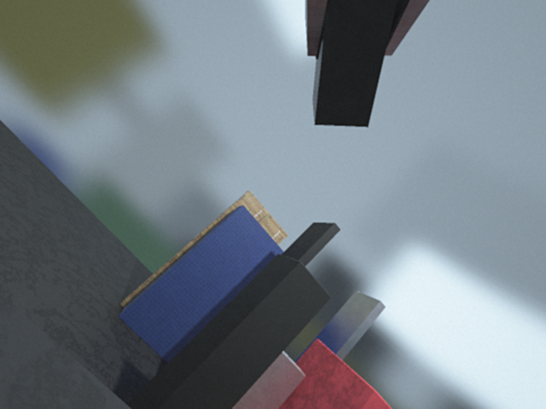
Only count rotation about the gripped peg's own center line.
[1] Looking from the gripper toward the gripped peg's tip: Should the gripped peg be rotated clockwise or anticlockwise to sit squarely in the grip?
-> Anticlockwise
